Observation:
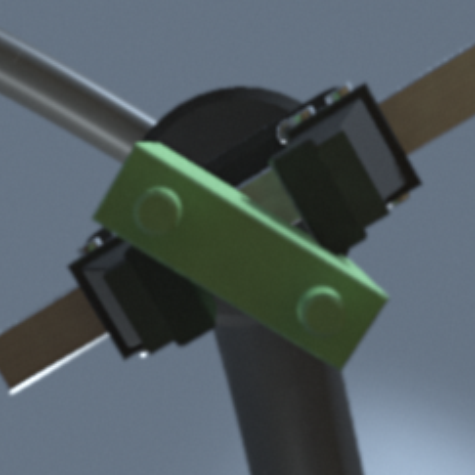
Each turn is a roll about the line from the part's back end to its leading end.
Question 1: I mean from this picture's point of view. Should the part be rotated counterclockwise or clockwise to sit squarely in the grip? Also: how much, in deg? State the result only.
clockwise, 28°

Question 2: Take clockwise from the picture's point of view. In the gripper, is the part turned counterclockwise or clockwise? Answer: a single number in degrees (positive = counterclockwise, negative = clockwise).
28

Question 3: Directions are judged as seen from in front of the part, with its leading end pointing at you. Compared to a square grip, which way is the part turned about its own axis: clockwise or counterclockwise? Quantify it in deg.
counterclockwise, 28°

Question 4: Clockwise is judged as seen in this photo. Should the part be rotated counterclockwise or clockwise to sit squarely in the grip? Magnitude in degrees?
clockwise, 28°
